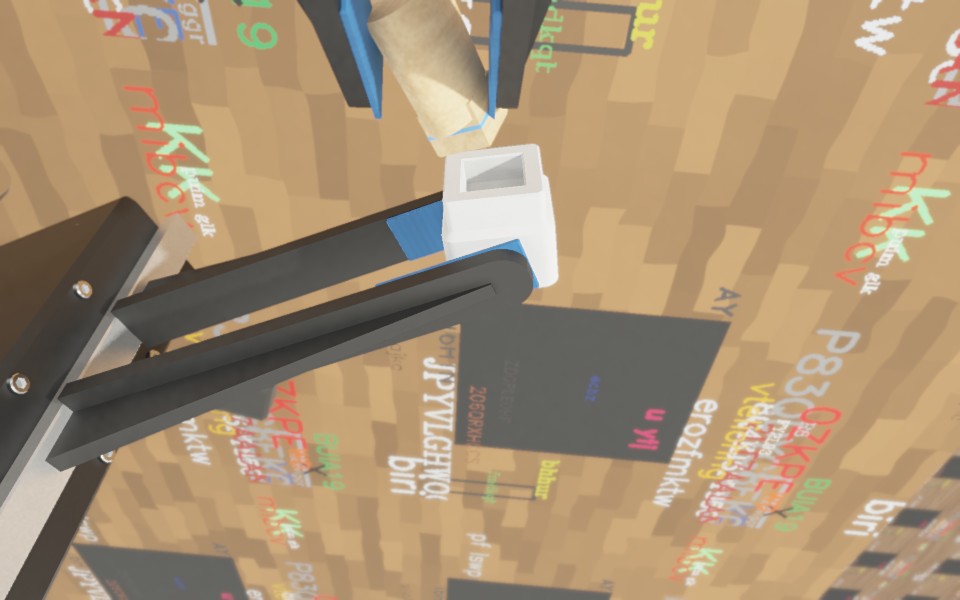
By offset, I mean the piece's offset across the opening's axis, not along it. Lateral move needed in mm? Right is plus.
2.6 mm
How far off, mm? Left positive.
2.6 mm
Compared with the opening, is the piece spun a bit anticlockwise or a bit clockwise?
clockwise
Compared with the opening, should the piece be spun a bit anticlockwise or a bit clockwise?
anticlockwise
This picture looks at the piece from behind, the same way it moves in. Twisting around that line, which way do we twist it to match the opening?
Counterclockwise.
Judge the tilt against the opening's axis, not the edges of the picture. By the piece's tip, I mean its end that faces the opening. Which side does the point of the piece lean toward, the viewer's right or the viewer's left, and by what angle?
The viewer's right, 17°
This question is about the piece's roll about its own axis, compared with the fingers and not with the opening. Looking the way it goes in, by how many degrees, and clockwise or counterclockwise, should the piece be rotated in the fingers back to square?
It should be rotated 20° counterclockwise back to square.
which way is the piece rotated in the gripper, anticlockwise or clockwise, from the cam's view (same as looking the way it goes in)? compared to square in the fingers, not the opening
clockwise
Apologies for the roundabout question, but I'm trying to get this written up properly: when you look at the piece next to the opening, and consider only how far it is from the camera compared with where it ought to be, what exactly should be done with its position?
Move it farther from the camera
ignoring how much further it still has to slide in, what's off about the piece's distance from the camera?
it's too close
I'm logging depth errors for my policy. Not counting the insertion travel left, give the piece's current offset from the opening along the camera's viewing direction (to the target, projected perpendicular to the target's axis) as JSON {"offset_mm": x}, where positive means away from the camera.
{"offset_mm": -8.1}
